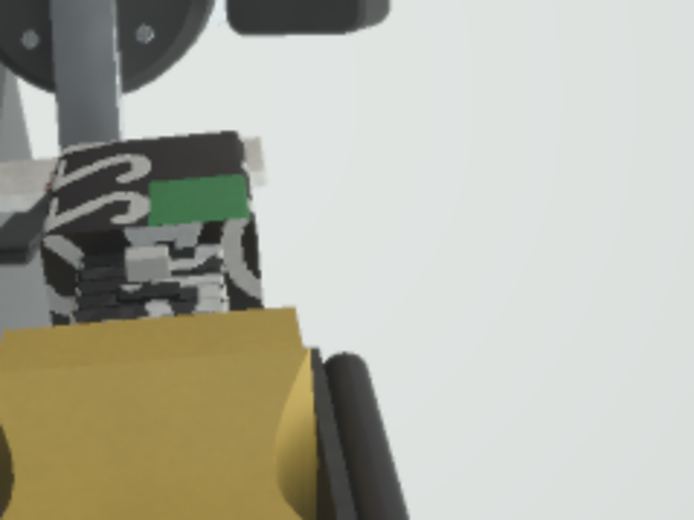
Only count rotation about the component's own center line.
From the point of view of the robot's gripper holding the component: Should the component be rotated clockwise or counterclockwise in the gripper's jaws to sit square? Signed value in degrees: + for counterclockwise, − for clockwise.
-5

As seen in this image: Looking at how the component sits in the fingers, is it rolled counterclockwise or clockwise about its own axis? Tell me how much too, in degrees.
Counterclockwise, 5°

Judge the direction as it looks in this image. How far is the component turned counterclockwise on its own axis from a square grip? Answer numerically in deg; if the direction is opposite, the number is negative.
5

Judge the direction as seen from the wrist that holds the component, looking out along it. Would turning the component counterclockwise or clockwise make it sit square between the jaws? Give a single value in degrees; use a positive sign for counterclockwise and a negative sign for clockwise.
-5
